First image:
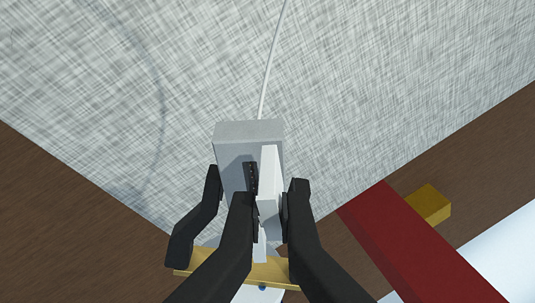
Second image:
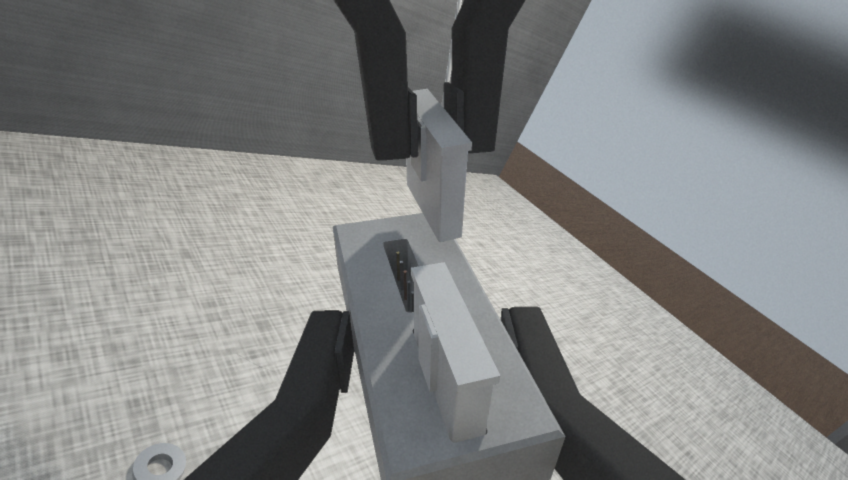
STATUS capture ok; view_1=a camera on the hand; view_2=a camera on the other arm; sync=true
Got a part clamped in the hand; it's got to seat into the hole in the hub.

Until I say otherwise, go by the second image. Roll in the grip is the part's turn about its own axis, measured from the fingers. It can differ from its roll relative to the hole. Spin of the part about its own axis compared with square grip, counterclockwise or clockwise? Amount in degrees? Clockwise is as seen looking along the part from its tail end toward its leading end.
Counterclockwise, 8°
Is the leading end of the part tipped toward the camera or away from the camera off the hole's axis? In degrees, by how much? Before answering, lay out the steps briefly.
If it were straight, the part would be seen about 57° from end-on
It's seen about 52° from end-on
Its tail end leans 57 - 52 = 5° toward the camera, so its leading end points away from the camera
So: Away, 5°
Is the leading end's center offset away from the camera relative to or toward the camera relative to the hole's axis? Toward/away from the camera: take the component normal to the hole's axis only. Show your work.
The second image: leading end at (432, 209), hole at (406, 272)
The first image: leading end at (273, 166), hole at (252, 182)
Let g be the gap along the axis, d the offset away from the second image's camera, and s the offset to the right in the second image
s ≈ 6.8 mm
In the second image it looks 17.7 mm out along the axis: 0.76 g + 0.65 d - 0.02 s = 17.7
In the first image it looks -7.7 mm out along the axis: 0.72 g - 0.69 d + 0.08 s = -7.7
Solving: g = 7.0 mm, d = 19.3 mm
So: Away
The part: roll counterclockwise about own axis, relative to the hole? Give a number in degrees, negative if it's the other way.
4
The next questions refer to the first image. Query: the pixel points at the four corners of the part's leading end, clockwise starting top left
(261, 145), (276, 143), (283, 185), (270, 185)
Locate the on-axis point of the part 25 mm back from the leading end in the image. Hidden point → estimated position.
(271, 213)
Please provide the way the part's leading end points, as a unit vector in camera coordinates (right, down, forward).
[0.04, -0.71, 0.70]
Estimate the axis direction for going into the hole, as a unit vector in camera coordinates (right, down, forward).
[0.01, -0.65, 0.76]
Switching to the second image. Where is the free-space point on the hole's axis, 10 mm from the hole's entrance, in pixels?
(406, 241)
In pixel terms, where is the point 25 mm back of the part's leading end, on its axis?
(433, 130)
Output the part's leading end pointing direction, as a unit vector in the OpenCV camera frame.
[0.01, 0.75, 0.67]
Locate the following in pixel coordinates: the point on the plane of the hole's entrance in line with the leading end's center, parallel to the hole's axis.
(432, 229)
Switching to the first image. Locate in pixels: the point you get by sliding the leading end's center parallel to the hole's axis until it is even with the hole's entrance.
(273, 156)
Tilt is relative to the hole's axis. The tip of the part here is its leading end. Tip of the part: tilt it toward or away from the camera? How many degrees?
Away, 5°
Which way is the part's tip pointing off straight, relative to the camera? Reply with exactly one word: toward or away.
toward
